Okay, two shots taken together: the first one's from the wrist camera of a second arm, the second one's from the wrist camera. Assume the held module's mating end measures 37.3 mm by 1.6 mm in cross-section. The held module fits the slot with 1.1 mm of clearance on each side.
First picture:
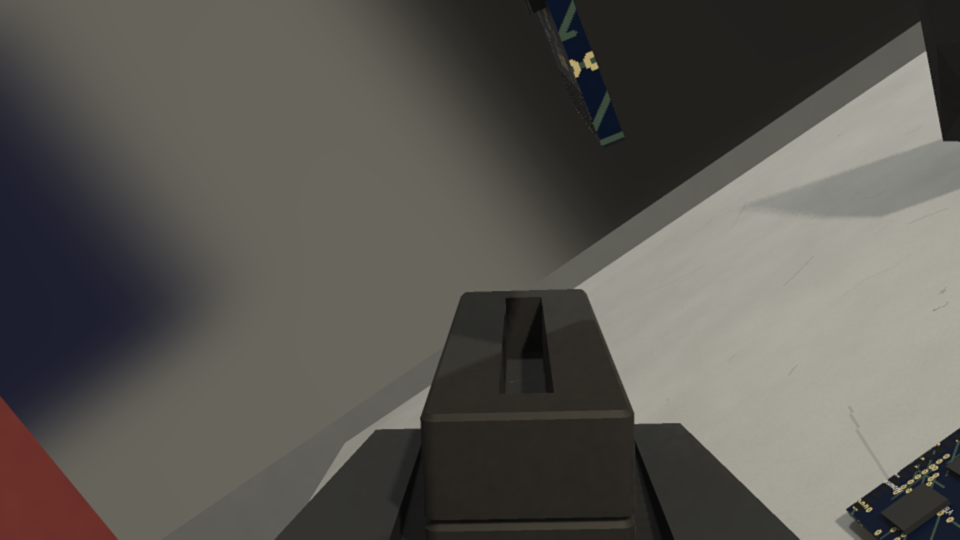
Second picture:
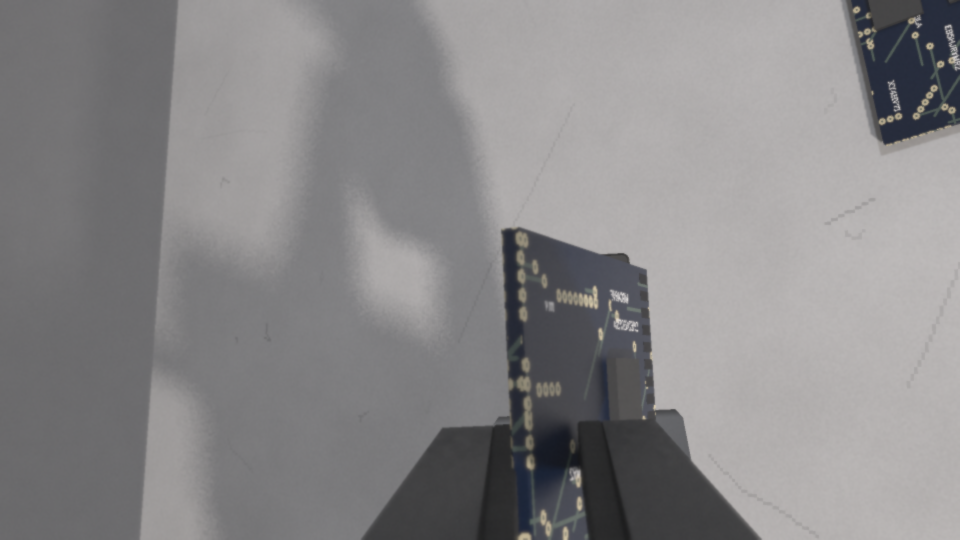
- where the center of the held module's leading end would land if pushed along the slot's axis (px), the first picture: (597, 334)

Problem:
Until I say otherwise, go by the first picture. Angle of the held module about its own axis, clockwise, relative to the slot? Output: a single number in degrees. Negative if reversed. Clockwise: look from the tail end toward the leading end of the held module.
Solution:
1
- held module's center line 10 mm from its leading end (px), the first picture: (550, 6)
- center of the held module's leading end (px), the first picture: (593, 119)
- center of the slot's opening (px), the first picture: (524, 334)
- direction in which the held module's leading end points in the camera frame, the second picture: [0.40, 0.08, 0.91]
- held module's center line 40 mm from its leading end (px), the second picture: (527, 452)
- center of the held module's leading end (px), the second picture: (650, 426)
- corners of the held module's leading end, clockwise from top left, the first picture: (573, 105), (587, 99), (625, 140), (603, 149)
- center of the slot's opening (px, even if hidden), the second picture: (590, 431)

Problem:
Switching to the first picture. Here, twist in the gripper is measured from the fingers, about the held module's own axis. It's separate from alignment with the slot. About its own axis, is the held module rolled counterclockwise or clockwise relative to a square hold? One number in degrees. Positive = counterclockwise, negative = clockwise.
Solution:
0

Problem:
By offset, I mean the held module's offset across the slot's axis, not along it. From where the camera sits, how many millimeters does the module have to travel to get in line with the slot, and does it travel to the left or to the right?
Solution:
6.4 mm, to the left

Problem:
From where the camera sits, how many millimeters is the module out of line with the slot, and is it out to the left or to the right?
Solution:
6.4 mm, to the right

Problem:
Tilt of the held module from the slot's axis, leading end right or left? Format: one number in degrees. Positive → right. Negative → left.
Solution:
20

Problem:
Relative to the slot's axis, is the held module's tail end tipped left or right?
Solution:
left
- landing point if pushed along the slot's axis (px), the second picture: (637, 434)

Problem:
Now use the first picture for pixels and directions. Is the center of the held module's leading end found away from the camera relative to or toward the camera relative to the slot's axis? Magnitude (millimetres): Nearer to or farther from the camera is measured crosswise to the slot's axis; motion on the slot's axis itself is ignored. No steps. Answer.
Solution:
toward, 0.3 mm

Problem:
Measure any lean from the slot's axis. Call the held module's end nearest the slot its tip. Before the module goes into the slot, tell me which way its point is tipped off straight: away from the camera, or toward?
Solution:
Away

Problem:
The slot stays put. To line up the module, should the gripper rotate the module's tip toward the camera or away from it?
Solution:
Rotate the tip 6° toward the camera.
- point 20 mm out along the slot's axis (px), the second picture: (596, 423)
